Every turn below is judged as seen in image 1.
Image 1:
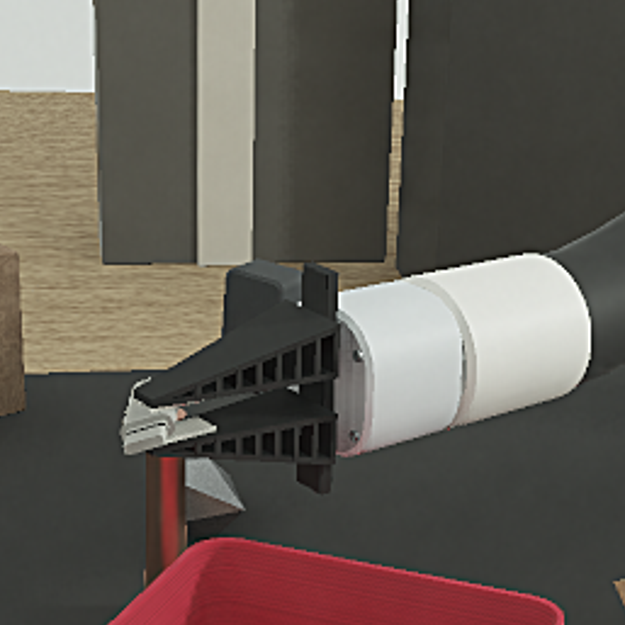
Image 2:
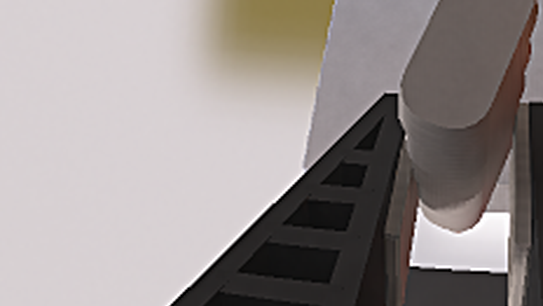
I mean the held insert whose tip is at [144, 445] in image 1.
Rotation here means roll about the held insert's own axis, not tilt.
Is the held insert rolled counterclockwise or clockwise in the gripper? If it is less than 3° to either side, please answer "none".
Counterclockwise
